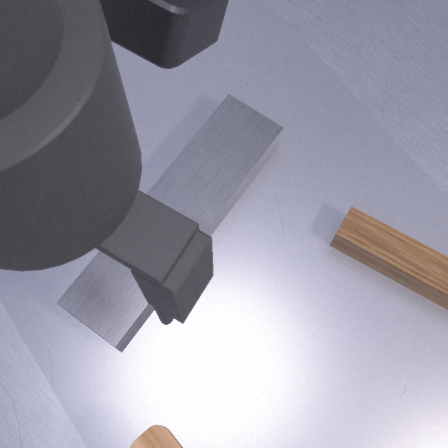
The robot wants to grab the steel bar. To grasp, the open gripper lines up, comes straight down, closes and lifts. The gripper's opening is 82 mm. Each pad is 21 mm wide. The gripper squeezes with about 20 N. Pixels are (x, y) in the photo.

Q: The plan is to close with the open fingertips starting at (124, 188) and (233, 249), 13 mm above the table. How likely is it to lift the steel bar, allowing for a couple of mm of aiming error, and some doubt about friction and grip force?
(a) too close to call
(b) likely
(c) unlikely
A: b
